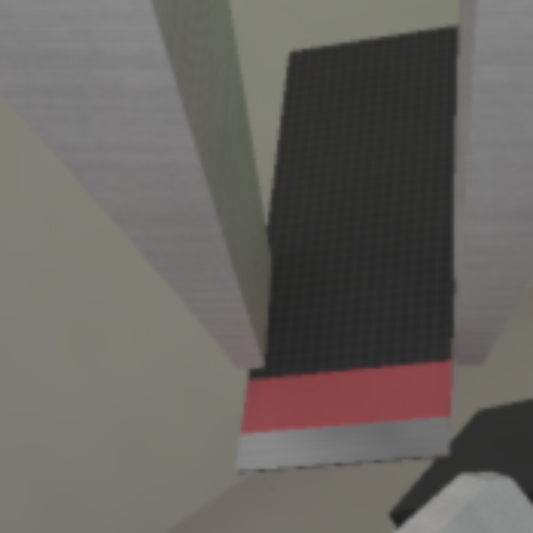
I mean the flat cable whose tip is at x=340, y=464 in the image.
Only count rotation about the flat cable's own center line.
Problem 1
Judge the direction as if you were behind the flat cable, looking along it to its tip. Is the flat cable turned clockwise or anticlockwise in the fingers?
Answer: Clockwise
